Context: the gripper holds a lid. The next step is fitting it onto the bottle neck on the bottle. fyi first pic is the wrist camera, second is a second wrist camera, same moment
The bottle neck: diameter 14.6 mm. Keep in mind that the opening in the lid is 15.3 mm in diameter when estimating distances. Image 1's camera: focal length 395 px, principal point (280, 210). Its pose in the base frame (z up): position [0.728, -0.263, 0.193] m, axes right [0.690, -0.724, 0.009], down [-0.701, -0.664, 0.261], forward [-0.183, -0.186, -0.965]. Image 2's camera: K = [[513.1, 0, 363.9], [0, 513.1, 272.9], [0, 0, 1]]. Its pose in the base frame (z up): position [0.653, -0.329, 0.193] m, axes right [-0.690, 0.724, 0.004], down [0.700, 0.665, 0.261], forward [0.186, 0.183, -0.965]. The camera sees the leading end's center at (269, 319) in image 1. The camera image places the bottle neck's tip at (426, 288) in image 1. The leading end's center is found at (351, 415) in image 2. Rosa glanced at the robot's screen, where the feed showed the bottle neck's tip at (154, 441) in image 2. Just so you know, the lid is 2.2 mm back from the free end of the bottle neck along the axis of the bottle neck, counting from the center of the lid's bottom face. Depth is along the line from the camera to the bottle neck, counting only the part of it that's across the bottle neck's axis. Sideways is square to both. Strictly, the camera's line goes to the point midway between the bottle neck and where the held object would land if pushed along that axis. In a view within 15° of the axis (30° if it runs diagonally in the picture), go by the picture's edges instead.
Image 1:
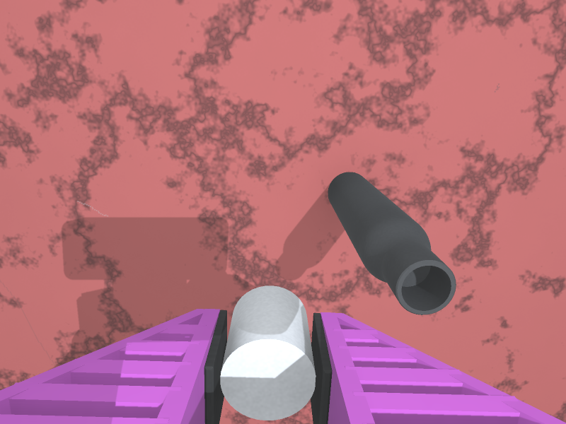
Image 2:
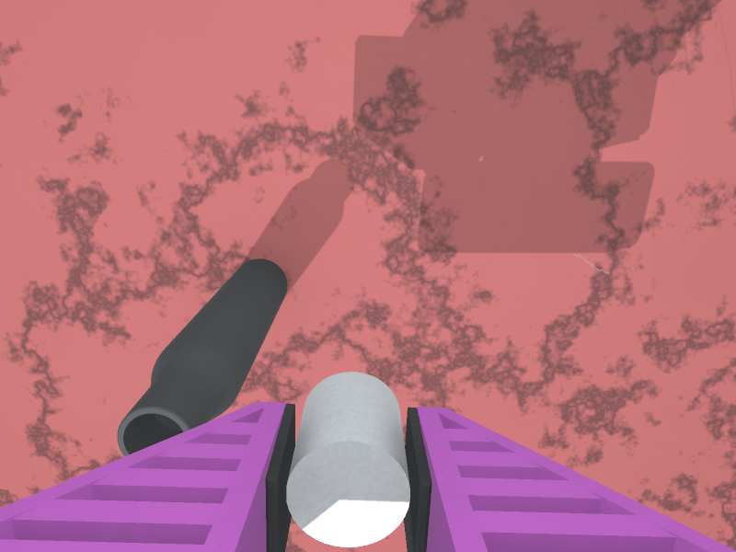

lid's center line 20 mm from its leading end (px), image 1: (268, 374)
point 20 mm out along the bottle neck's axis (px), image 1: (464, 335)
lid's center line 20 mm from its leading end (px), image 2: (348, 487)
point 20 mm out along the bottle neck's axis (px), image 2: (104, 516)
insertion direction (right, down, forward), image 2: [0.00, -0.26, 0.97]
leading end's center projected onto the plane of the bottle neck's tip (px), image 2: (351, 409)
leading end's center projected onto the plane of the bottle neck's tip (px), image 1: (269, 314)
